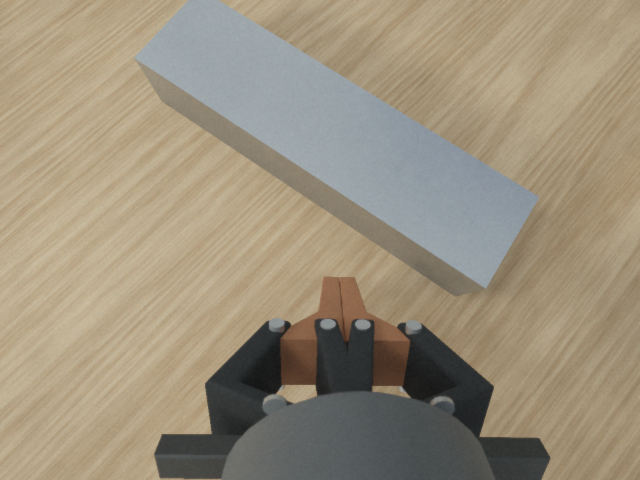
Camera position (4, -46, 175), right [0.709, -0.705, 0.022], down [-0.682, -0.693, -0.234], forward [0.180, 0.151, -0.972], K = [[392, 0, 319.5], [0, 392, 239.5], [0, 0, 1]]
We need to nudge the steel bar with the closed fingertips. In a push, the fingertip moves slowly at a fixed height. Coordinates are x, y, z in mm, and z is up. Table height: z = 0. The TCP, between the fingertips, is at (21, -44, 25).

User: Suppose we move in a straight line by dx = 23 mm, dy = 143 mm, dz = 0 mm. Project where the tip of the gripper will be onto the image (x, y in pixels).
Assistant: (146, 31)

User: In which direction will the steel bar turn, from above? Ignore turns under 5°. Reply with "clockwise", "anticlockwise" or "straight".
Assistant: clockwise

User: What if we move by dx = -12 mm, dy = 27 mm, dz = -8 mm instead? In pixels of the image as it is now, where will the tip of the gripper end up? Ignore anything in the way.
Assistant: (269, 272)
